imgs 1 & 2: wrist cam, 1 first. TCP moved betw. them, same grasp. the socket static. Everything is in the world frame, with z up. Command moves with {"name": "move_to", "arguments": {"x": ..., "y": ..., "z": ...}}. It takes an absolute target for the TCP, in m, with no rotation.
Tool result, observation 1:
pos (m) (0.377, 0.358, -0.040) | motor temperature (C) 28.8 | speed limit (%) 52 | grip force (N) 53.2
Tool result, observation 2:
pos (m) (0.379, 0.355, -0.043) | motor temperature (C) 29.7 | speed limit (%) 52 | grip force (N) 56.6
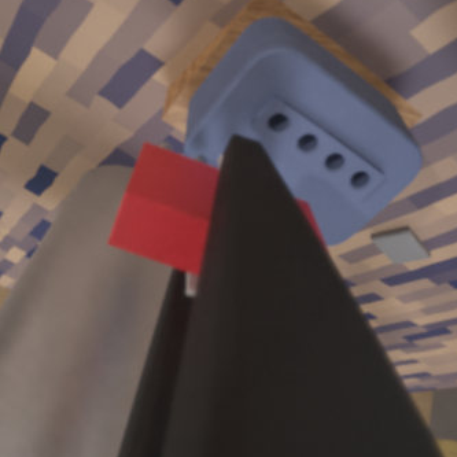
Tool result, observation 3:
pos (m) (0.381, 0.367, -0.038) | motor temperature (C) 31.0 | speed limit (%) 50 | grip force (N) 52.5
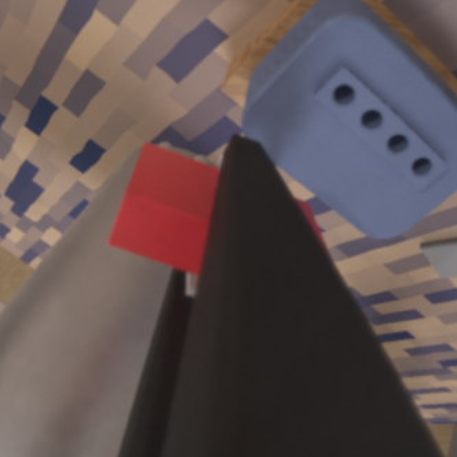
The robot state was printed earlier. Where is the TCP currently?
(0.381, 0.367, -0.038)

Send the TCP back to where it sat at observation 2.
{"name": "move_to", "arguments": {"x": 0.379, "y": 0.355, "z": -0.043}}
